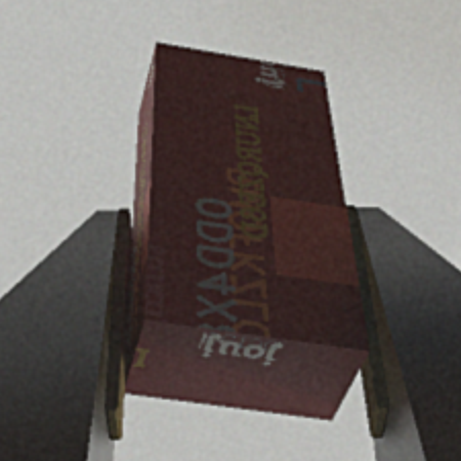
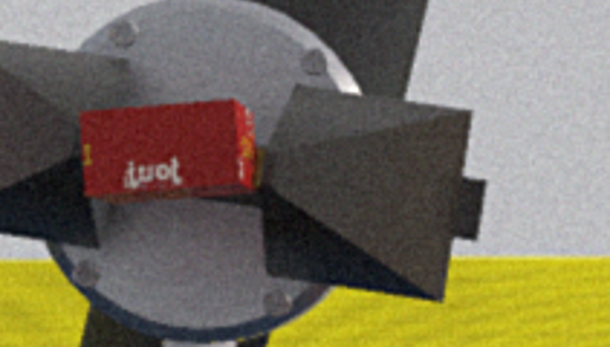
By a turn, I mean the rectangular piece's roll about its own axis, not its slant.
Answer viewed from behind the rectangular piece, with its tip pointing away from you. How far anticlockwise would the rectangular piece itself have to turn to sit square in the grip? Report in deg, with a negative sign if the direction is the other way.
13

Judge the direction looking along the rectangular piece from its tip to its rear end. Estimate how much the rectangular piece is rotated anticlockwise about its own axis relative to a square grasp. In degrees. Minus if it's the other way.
13
